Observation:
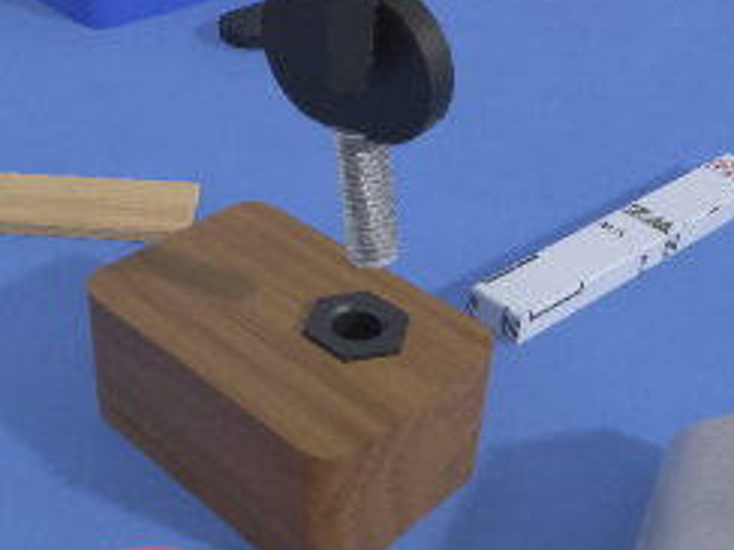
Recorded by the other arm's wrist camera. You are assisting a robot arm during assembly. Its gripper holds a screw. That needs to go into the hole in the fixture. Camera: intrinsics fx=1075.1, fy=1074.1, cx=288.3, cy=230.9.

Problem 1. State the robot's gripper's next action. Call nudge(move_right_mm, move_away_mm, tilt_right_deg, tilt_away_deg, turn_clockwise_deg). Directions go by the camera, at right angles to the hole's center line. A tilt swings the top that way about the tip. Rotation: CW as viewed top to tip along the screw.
nudge(-2.2, 0.7, 9, 0, 0)
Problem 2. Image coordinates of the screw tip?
(373, 254)
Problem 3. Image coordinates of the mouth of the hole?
(356, 322)
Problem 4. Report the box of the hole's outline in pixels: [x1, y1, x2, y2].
[331, 306, 382, 338]
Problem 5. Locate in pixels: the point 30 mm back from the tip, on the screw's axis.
(358, 112)
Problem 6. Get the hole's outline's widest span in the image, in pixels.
52 px
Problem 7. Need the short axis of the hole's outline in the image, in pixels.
32 px
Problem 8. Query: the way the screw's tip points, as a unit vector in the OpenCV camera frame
[0.13, 0.84, 0.53]
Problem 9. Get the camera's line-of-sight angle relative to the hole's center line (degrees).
52°
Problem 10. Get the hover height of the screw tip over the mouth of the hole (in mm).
17.0 mm
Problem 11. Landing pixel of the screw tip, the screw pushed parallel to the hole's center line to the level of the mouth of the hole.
(368, 325)
